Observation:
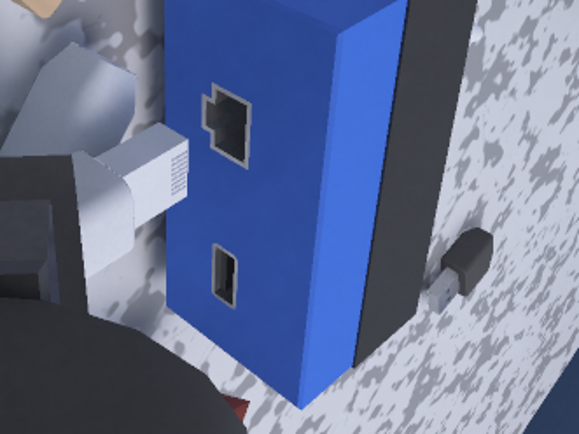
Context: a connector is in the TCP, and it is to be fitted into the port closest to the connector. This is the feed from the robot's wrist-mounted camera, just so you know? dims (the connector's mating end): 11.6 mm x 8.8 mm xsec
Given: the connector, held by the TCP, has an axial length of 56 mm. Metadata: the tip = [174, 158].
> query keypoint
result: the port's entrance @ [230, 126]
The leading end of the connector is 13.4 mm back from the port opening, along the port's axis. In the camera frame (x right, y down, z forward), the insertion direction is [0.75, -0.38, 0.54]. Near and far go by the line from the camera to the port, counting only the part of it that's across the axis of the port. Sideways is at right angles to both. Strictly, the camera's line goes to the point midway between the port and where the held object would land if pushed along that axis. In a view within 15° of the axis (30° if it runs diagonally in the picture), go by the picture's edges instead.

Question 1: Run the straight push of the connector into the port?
Yes. It's lined up and straight, so guide it straight in.
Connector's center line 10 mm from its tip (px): [129, 185]
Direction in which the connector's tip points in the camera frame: [0.75, -0.38, 0.54]
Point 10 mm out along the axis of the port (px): [189, 150]
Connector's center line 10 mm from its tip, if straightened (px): [129, 185]
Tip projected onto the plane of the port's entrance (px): [229, 125]
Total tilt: 0°
